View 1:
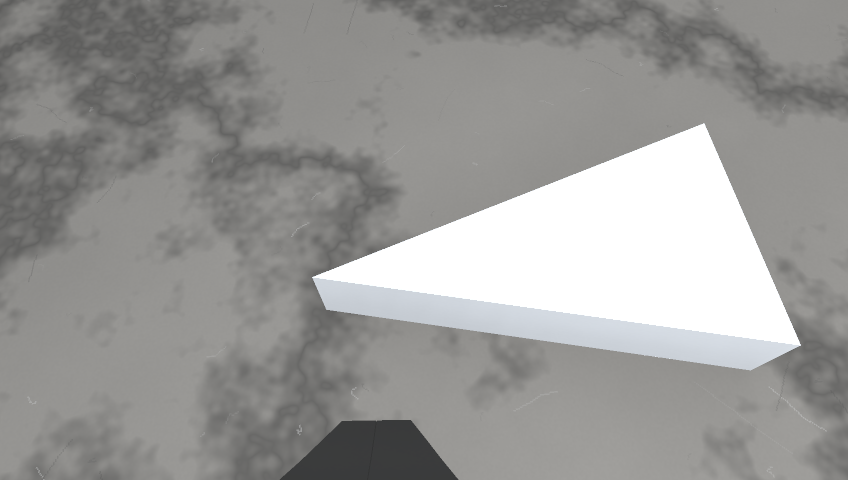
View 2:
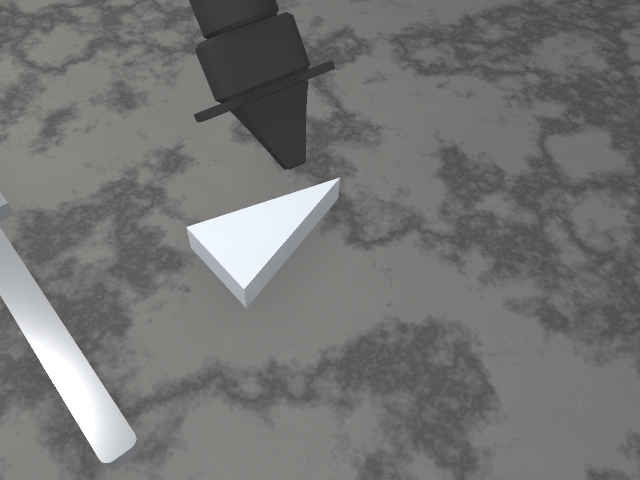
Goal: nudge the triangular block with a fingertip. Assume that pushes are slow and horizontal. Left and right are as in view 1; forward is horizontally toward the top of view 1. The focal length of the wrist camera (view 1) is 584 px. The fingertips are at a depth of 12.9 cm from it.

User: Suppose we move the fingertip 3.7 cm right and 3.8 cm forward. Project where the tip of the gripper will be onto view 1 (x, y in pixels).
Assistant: (529, 275)

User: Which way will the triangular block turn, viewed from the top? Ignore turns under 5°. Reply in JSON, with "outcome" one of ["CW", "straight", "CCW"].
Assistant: {"outcome": "CW"}
